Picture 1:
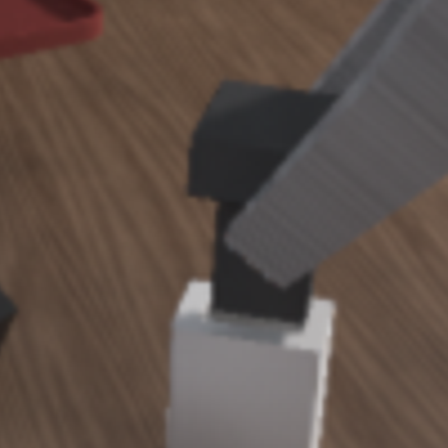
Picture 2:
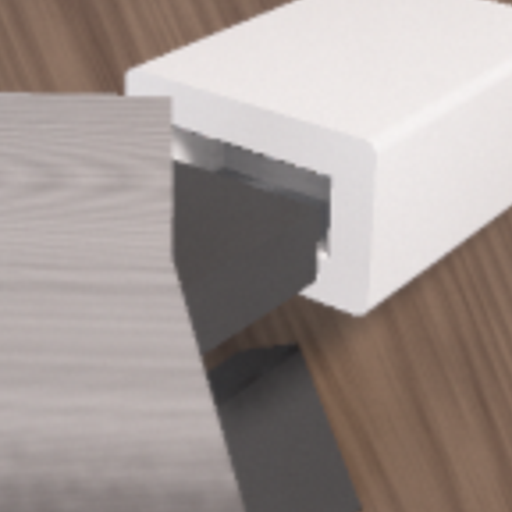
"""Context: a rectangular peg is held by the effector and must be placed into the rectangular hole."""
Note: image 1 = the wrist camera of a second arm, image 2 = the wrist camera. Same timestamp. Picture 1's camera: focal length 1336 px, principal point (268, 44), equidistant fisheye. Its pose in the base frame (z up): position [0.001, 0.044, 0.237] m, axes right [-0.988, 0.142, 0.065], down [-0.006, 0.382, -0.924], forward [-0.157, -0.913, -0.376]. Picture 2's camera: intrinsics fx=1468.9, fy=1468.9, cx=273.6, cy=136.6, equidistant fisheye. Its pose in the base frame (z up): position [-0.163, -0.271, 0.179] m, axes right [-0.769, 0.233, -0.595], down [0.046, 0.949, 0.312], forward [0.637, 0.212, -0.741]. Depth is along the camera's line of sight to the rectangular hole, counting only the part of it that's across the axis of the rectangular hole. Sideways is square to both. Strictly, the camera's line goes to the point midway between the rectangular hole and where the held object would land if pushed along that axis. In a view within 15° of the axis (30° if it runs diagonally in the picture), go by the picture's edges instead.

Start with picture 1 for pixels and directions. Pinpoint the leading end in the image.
(260, 308)

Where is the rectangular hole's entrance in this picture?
(254, 314)

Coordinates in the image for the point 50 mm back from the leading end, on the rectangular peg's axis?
(277, 123)

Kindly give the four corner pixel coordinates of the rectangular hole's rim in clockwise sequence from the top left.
(210, 296), (305, 311), (299, 333), (201, 317)

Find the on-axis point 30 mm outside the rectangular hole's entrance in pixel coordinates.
(261, 209)

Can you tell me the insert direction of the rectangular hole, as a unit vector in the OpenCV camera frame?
[-0.07, 0.92, 0.38]

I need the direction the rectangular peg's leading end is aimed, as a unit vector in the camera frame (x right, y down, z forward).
[-0.08, 0.93, 0.36]

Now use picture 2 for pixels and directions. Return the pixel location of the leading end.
(235, 216)

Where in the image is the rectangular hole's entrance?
(242, 189)

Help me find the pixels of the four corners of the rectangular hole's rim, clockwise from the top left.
(165, 125), (327, 179), (324, 255), (165, 197)

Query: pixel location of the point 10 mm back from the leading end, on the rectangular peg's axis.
(182, 245)

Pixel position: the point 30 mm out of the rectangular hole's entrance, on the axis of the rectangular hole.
(70, 284)

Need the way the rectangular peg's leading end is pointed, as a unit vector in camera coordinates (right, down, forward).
[0.59, -0.29, 0.76]

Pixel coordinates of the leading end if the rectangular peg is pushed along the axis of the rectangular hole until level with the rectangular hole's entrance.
(253, 205)

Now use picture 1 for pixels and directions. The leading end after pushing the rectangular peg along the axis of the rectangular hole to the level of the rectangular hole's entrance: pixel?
(259, 319)

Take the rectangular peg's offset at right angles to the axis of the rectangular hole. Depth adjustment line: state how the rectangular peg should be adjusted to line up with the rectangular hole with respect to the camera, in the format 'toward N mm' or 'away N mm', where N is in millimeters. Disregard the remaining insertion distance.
away 2.0 mm

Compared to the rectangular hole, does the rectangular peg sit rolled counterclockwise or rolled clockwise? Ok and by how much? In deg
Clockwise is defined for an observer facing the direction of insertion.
0°

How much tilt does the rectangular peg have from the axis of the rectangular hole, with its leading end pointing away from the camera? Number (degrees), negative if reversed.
-1

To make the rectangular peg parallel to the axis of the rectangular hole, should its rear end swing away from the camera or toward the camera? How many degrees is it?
Toward, 1°

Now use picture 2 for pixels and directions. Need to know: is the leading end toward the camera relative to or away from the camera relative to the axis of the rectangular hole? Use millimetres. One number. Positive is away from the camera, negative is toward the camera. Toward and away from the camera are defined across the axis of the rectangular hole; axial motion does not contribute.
-0.2
